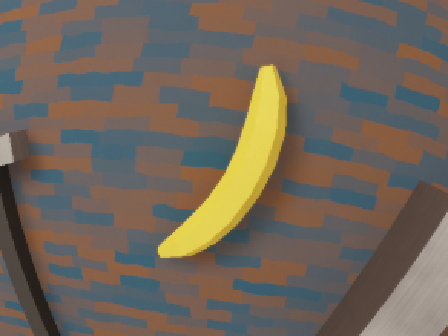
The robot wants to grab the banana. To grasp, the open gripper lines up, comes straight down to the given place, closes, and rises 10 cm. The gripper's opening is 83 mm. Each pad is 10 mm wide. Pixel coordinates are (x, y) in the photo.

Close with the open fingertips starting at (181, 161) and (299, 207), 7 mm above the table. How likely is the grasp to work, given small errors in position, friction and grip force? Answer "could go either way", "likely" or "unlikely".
likely
